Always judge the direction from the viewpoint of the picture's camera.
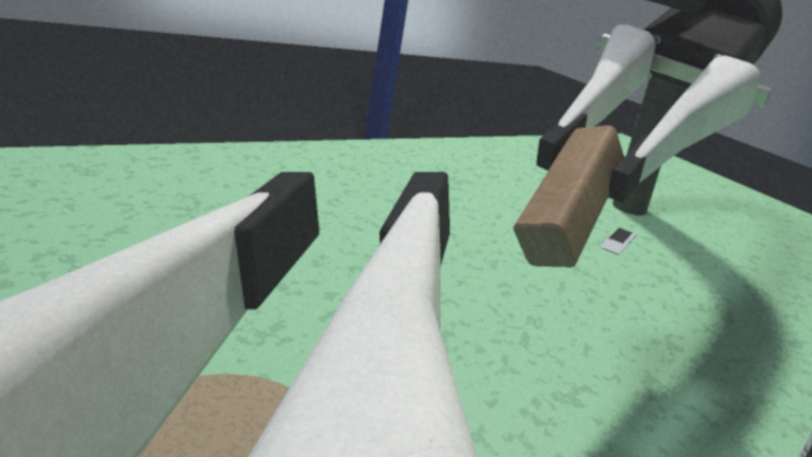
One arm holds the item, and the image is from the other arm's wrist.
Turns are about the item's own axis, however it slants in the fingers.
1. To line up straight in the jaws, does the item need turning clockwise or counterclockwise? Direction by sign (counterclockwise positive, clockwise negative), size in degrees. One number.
-25

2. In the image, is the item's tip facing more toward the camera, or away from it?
toward

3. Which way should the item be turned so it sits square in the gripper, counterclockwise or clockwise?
clockwise
